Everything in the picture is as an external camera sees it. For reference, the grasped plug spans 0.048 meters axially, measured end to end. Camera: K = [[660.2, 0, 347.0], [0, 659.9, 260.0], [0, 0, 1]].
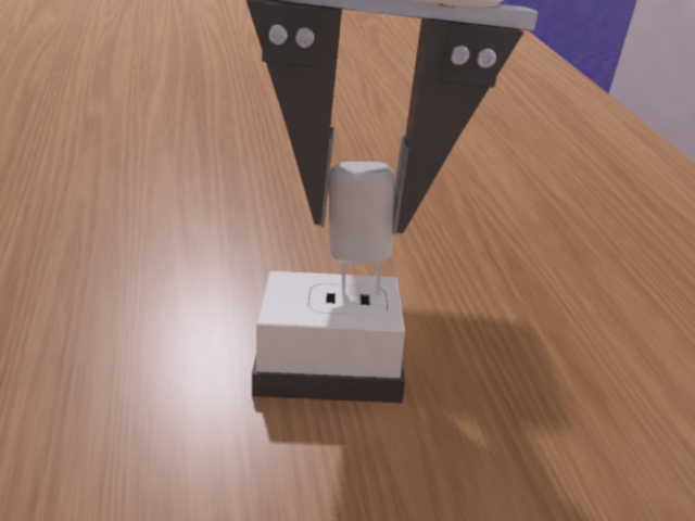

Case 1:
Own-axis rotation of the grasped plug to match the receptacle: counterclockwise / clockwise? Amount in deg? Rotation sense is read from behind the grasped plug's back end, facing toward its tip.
0 degrees

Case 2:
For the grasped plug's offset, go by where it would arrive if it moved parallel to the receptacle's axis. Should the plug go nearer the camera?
Yes

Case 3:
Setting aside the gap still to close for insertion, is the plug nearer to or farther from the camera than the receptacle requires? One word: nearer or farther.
farther

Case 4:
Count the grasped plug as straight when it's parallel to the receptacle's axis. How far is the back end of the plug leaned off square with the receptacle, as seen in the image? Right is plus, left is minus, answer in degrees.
-3°

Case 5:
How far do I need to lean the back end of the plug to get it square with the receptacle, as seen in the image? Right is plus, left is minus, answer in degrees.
3°

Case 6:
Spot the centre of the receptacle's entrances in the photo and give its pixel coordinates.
[347, 298]

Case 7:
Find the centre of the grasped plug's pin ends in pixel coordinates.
[361, 292]

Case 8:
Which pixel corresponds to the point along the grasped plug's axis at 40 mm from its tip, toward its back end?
[361, 190]

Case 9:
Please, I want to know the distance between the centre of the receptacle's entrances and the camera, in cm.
24.5 cm

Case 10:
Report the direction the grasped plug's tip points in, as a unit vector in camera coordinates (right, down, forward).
[0.01, 0.91, 0.42]

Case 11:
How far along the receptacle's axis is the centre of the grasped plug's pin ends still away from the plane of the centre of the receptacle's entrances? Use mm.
2 mm

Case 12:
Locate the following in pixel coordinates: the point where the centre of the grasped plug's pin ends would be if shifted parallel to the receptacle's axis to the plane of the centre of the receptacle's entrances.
[360, 297]

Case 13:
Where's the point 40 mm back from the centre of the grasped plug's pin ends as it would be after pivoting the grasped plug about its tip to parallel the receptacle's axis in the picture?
[368, 190]
